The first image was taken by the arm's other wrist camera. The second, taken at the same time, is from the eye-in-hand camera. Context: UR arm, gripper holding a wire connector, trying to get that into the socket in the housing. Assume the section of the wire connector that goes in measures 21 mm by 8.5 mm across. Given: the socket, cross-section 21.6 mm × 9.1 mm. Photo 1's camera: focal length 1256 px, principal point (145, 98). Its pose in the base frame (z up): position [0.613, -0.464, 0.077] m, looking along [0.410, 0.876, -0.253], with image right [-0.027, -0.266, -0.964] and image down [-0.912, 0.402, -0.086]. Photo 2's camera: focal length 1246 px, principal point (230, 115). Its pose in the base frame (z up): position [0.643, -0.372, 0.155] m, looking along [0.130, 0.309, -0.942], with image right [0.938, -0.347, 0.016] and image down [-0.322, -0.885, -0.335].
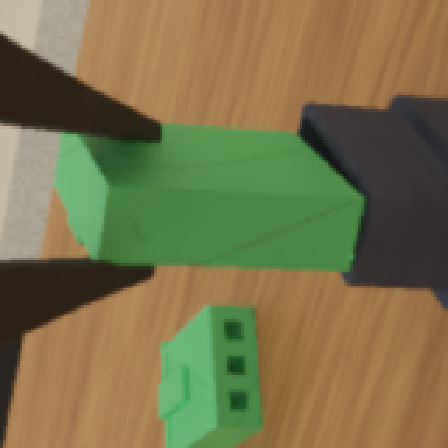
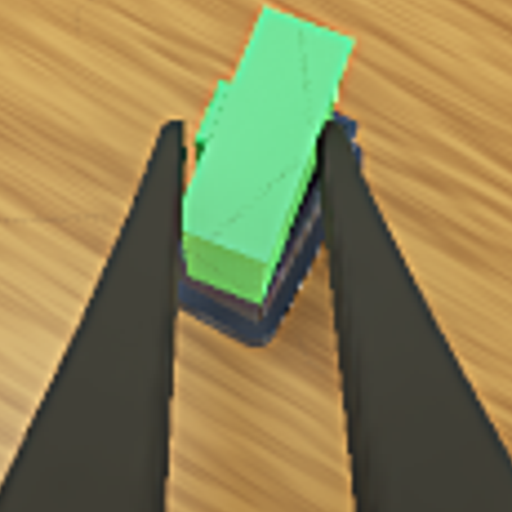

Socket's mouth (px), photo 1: (323, 188)
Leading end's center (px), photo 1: (321, 197)
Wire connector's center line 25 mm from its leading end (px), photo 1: (110, 186)
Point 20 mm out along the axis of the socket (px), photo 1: (158, 176)
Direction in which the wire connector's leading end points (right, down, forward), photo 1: [0.95, 0.07, 0.29]
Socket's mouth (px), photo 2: (268, 187)
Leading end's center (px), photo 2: (259, 203)
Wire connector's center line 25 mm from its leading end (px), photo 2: (264, 141)
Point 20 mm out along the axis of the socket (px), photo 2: (277, 130)
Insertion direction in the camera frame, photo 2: [-0.02, 0.34, 0.94]
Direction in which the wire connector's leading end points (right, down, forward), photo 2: [0.00, 0.30, 0.95]
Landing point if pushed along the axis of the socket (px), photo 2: (258, 206)
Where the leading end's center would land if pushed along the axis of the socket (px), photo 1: (331, 198)

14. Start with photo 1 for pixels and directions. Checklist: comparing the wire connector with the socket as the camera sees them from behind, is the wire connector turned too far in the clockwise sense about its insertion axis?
No

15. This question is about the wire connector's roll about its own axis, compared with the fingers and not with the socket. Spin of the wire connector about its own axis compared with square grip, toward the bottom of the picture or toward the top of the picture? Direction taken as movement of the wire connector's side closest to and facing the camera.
Down

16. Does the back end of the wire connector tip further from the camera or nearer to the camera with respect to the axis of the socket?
Nearer

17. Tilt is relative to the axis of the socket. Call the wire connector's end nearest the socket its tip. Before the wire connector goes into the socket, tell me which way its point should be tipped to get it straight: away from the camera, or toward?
Toward

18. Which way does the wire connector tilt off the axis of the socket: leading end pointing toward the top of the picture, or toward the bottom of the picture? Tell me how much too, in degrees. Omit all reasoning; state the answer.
Up, 1.0°

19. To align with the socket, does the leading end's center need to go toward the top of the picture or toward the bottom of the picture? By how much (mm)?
Up, 1 mm

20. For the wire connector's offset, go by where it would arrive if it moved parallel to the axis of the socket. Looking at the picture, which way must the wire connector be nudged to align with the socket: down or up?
Up

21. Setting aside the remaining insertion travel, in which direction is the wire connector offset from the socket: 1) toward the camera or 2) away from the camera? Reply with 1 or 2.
1

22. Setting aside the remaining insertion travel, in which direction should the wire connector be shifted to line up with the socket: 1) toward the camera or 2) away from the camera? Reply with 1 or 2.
2

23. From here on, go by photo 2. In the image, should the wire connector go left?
No

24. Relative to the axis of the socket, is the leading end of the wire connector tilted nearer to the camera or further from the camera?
Further

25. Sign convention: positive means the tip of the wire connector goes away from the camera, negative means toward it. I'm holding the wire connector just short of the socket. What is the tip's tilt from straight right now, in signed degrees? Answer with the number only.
2.3
